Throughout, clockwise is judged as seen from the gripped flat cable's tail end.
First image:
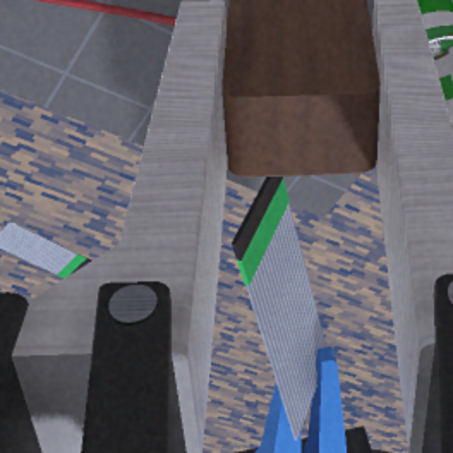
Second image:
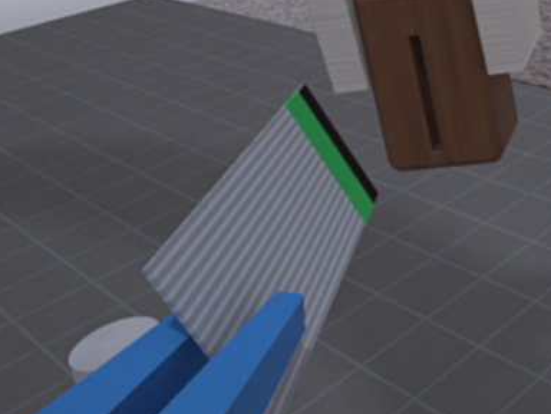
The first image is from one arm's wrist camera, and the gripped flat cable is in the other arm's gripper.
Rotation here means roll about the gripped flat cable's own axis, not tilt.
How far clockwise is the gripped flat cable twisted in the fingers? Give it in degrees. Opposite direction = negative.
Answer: -32
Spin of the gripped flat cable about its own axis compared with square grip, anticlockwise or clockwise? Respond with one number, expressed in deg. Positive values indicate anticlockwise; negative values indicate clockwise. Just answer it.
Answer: 32
